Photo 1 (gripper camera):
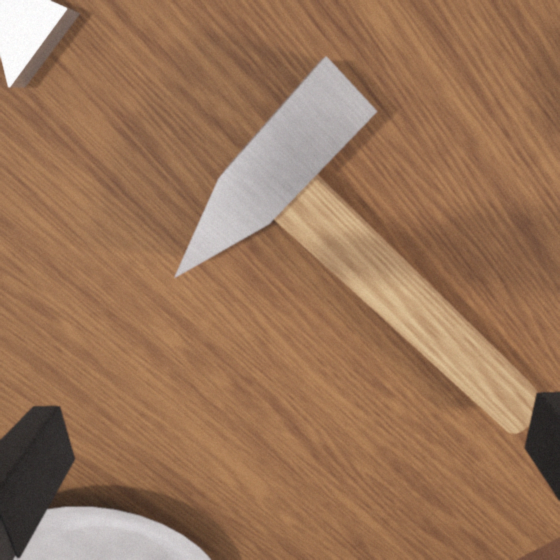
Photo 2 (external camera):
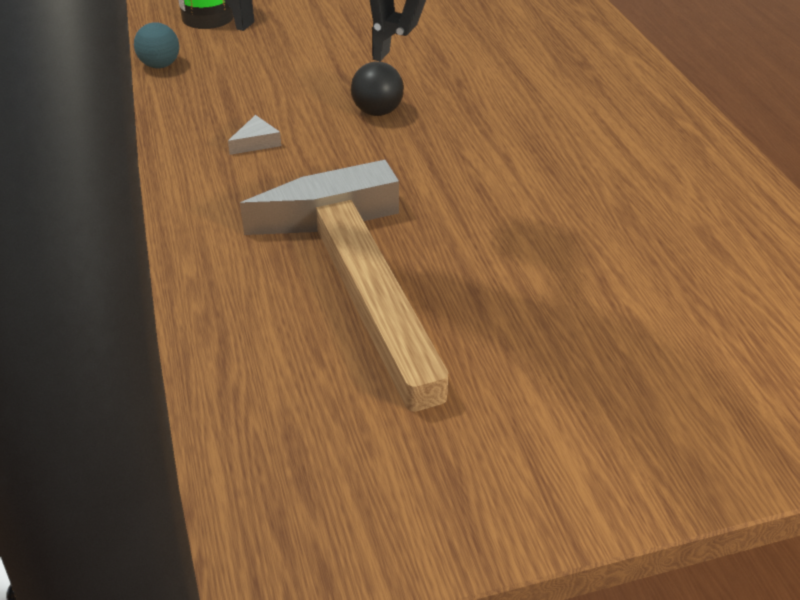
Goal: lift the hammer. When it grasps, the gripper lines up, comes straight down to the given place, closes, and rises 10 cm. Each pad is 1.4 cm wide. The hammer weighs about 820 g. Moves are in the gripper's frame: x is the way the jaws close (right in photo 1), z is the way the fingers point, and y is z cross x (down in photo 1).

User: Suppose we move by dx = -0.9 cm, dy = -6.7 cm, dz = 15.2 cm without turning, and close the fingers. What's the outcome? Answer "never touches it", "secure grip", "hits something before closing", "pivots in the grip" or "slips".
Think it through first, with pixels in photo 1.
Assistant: Open fingertips: (161, 84) and (369, 75)
Their height above the table: 1.5 cm
Way in: clear.
The fingers overlap it by 1.7 cm from their tips.
They meet a corner or a slope.
That's too steep for friction to hold.
Answer: slips

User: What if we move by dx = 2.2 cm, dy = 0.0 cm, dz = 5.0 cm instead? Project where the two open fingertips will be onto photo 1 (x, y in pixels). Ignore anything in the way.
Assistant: (210, 317) and (523, 307)
